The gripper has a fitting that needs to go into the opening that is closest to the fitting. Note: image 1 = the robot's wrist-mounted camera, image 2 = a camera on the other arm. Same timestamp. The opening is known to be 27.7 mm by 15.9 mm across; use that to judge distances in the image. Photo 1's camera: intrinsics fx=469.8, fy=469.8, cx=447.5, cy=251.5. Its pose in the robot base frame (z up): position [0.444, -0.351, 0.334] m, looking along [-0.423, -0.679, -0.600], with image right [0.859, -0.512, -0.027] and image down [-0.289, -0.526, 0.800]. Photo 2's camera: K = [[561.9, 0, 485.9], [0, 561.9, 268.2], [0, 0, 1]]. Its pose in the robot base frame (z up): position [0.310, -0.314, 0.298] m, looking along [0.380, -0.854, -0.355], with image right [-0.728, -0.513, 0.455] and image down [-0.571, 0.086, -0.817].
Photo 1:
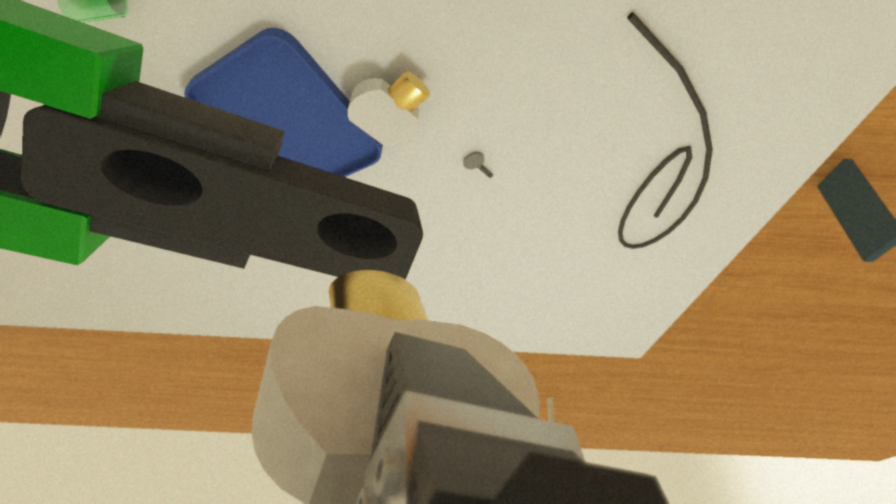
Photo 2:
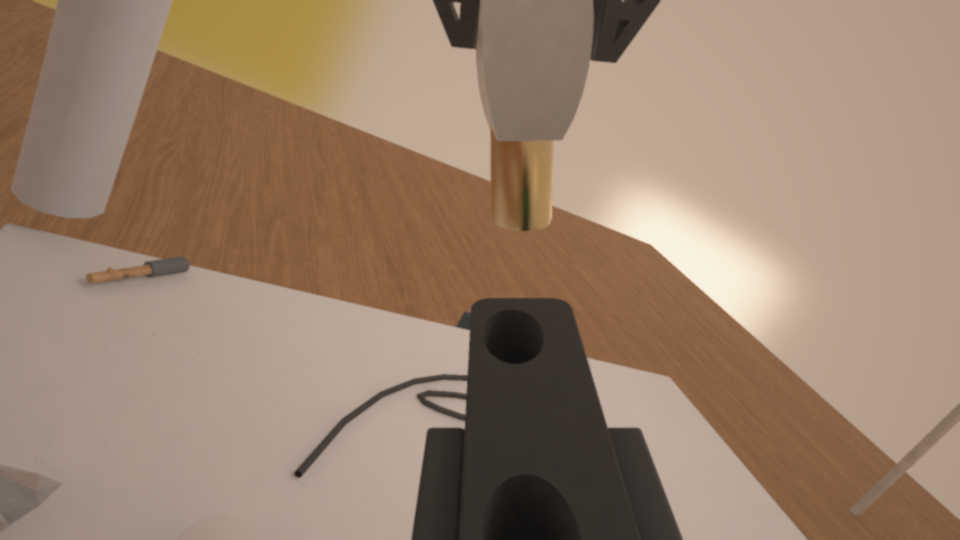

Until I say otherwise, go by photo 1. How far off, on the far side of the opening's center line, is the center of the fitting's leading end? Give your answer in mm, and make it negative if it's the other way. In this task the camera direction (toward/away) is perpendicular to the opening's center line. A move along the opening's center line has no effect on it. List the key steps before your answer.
Photo 1: leading end at (374, 291), opening at (357, 236)
Photo 2: leading end at (521, 219), opening at (513, 334)
Let g be the gap along the axis, d the offset away from photo 1's camera, and s the offset to the right in photo 1
s ≈ 5.1 mm
In photo 1 it looks 15.8 mm out along the axis: 0.44 g + 0.9 d - 0.03 s = 15.8
In photo 2 it looks 28.6 mm out along the axis: 0.86 g + 0.18 d + 0.47 s = 28.6
Solving: g = 29.8 mm, d = 3.2 mm
Final answer: 3.2
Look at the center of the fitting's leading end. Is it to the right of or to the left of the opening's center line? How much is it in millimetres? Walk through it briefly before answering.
Leading end at (374, 291), opening at (357, 236)
Gap along the axis ≈ 29.6 mm
Pushed straight in, it lands at (373, 245)
Its miss has a component of 15.1 px right
Scale that way ≈ 2.95 px/mm
Offset = 15.1 / 2.95 = 5.1 mm
Final answer: Right, 5.1 mm
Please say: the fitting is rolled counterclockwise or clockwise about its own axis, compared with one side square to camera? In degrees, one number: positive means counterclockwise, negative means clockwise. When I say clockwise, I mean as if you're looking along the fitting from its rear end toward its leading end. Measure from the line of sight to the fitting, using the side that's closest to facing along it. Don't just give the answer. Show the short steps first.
Across its leading end, its midline runs from (331, 285) to (414, 297)
Square to the camera, that would run from (331, 302) to (416, 280)
So it's rolled about 28° clockwise
Final answer: -28
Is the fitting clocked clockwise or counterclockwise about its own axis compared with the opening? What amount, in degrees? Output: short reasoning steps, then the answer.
Across its leading end, its midline runs from (331, 285) to (414, 297)
Matched to the opening, that would run from (332, 283) to (413, 298)
So it's rolled about 2° counterclockwise
Final answer: Counterclockwise, 2°
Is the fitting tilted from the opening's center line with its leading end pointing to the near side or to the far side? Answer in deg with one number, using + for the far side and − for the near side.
-2
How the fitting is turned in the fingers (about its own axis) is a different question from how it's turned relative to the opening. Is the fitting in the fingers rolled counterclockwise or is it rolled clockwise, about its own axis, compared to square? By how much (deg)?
Counterclockwise, 1°
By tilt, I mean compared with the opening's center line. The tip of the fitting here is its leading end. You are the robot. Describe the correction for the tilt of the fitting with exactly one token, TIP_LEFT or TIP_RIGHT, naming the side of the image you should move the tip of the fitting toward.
TIP_RIGHT
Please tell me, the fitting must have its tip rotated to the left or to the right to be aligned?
To the right.
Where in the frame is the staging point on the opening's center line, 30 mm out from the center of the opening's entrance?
(356, 282)
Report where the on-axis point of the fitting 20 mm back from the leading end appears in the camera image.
(385, 334)
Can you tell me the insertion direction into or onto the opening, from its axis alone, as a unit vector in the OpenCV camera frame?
[-0.15, -0.47, 0.87]
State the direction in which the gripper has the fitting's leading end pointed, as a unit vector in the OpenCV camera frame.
[-0.27, -0.48, 0.83]
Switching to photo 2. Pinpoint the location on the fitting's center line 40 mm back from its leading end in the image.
(522, 48)
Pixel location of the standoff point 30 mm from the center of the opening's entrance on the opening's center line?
(515, 226)
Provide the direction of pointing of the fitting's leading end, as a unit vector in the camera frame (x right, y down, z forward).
[0.01, 0.96, 0.29]
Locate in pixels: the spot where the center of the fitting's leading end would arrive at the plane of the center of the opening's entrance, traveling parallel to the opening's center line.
(518, 323)
